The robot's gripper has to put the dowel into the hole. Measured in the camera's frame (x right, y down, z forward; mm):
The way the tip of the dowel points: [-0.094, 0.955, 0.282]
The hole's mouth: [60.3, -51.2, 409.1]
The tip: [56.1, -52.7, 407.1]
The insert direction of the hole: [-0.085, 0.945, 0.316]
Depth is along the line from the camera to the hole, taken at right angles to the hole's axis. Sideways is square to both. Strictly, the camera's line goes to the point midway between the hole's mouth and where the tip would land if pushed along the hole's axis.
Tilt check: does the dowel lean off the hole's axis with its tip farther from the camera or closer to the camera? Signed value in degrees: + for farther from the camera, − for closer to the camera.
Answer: -2.1

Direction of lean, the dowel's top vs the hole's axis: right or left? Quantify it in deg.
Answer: right, 0.2 deg

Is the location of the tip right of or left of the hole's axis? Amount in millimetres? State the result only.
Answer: left, 4.1 mm

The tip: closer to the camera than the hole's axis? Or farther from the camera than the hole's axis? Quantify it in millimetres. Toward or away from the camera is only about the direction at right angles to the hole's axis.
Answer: closer, 2.1 mm
